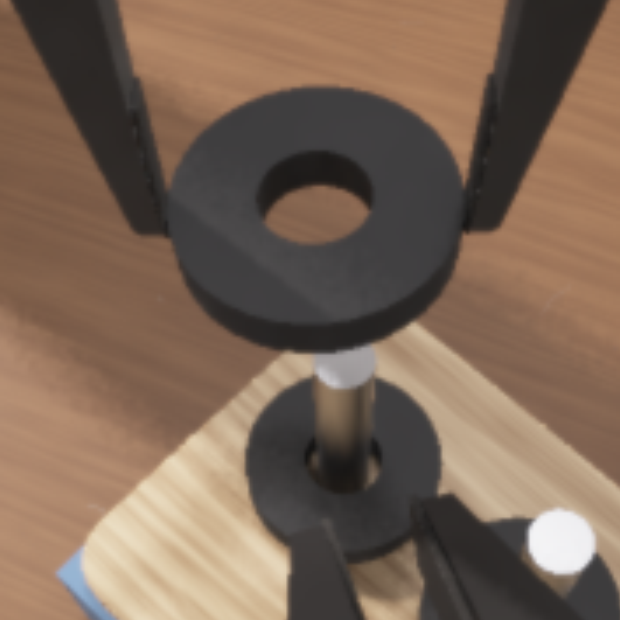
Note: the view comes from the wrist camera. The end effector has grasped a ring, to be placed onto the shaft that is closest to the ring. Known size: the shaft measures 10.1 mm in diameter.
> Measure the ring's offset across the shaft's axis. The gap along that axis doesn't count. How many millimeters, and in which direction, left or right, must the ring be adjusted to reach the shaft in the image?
3.7 mm, right
